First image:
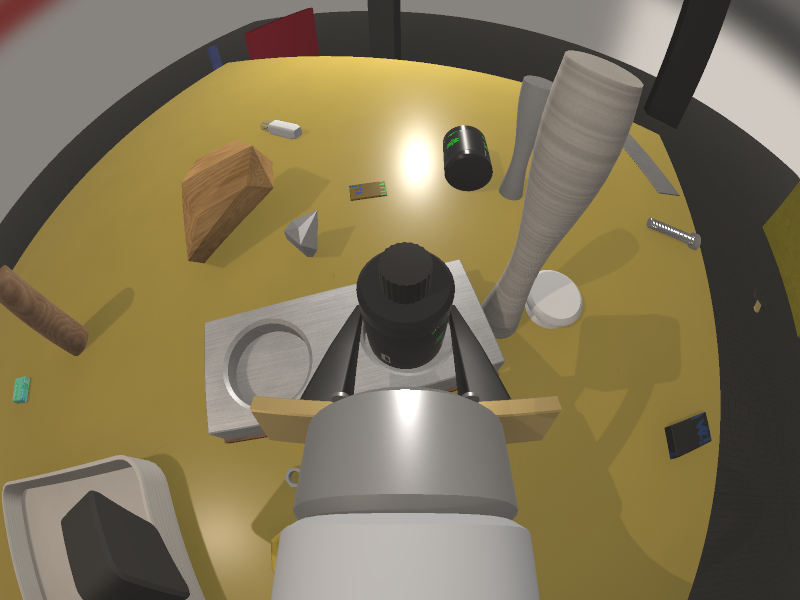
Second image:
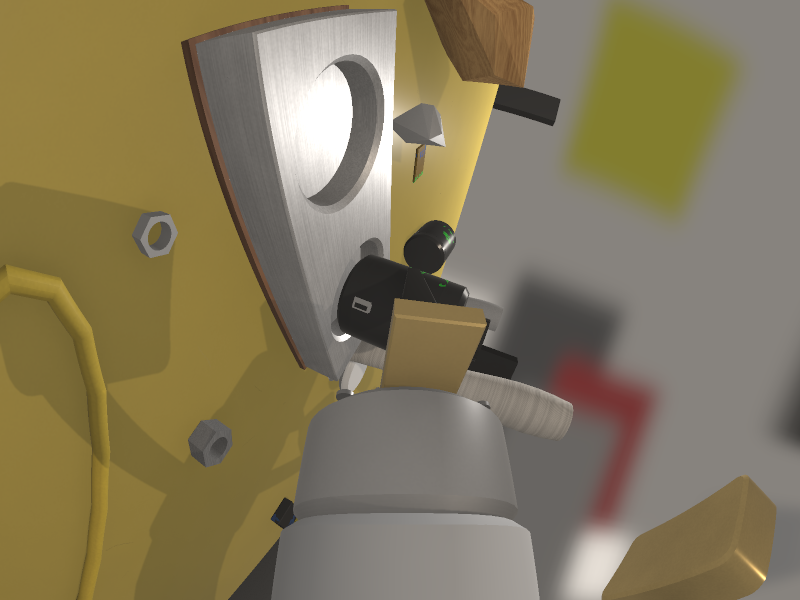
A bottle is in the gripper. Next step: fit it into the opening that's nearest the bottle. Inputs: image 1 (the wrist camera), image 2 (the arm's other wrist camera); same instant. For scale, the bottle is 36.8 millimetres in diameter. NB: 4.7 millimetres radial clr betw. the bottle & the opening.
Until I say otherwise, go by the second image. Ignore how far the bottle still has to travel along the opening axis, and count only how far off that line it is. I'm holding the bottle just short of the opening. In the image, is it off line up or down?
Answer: down
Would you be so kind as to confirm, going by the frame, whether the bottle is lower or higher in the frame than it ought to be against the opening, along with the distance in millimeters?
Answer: Lower, 2 mm
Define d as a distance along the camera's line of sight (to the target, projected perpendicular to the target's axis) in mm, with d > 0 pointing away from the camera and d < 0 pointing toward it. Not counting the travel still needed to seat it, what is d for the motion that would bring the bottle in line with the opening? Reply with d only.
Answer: 4
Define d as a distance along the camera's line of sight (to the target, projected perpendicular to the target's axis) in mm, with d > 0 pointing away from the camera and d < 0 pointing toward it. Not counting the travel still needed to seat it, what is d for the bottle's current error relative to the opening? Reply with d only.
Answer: -4
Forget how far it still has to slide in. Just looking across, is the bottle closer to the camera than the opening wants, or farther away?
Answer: closer
